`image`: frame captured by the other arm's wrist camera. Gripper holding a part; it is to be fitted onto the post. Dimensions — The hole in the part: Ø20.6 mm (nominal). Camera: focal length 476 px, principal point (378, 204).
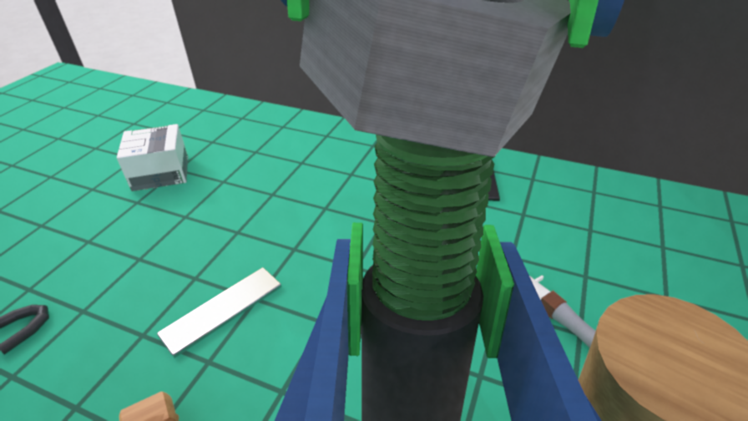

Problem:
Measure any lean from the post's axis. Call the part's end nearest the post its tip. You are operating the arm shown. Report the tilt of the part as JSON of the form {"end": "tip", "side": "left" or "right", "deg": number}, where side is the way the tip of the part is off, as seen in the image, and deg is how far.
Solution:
{"end": "tip", "side": "left", "deg": 11}
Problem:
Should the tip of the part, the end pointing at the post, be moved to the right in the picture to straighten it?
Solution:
Yes
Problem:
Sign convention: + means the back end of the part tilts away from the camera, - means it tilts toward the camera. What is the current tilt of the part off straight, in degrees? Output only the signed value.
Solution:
-3
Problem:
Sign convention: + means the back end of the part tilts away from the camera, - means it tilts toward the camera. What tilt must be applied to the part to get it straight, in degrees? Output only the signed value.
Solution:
+3
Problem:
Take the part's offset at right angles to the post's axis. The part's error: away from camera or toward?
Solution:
Away from the camera.
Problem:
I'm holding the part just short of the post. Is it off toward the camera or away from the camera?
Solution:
It's off away from the camera.
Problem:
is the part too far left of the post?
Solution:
yes
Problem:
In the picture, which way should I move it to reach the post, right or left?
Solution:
right
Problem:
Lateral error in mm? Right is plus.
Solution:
-3 mm
